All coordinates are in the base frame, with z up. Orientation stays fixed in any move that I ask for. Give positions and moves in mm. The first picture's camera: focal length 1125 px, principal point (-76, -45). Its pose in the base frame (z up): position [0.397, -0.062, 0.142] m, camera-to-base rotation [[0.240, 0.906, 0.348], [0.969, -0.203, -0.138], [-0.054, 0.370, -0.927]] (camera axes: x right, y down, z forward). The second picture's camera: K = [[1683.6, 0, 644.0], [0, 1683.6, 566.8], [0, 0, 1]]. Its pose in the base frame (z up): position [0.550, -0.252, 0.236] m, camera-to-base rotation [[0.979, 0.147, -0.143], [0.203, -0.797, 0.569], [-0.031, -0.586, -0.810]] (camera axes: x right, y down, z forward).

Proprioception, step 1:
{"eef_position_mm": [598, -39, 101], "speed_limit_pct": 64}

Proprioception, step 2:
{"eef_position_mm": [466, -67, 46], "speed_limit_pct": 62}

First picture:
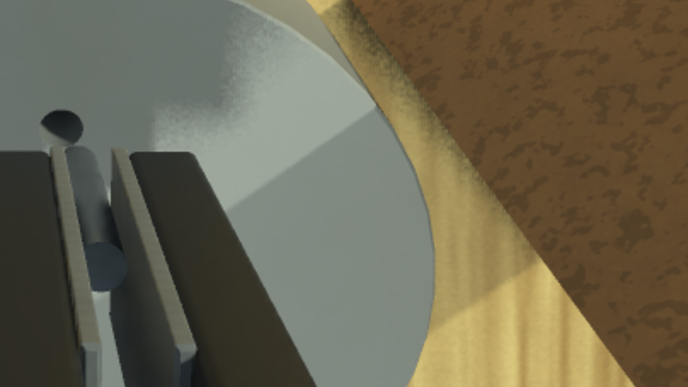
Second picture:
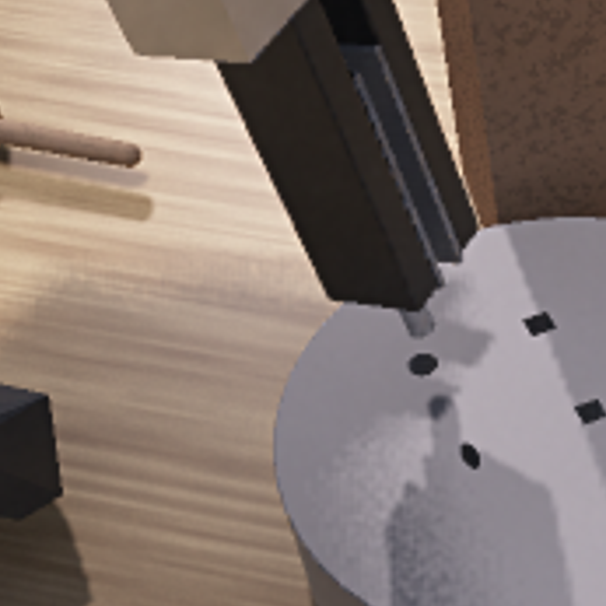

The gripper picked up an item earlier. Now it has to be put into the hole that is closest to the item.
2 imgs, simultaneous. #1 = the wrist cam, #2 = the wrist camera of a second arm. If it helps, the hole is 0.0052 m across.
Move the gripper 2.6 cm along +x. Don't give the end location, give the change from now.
[26, 0, 0]

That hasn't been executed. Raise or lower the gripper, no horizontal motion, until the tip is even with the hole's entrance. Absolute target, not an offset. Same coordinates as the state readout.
[466, -67, 38]
